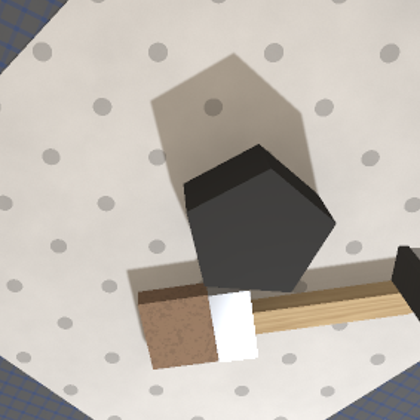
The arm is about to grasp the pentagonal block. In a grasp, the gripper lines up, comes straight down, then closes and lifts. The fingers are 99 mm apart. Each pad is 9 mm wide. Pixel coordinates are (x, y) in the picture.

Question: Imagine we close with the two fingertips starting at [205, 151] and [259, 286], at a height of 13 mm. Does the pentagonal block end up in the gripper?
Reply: Yes.
